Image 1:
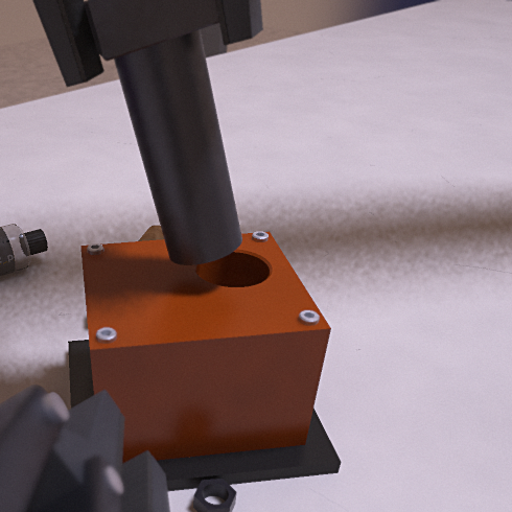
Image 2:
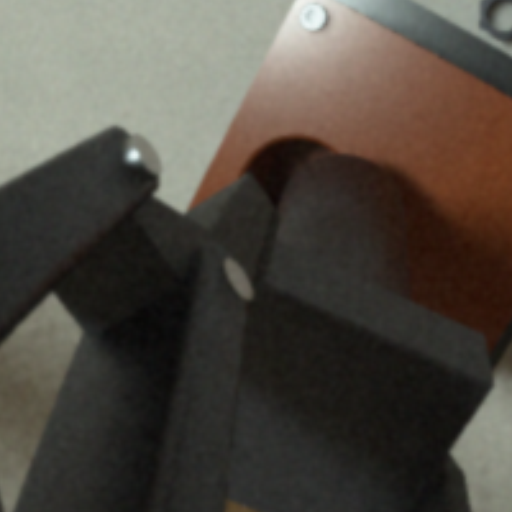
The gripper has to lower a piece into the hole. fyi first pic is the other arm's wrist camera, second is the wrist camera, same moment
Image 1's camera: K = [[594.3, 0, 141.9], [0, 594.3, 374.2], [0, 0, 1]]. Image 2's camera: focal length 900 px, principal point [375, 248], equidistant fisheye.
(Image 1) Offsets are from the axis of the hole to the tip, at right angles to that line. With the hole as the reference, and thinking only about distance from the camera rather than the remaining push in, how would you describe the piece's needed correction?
Further from the camera

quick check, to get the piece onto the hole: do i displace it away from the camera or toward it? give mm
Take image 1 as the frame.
away from the camera, 8 mm

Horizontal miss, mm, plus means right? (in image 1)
-10 mm

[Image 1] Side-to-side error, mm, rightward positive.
-10 mm

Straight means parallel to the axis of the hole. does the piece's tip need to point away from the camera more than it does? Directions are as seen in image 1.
yes

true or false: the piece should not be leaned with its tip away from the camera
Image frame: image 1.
false

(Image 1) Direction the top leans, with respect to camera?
Away from the camera.

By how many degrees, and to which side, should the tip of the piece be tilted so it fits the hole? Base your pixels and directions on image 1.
16° to the left

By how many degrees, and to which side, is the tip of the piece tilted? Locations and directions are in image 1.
16° to the right

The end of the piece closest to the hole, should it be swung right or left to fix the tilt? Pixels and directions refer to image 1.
It should be swung left.
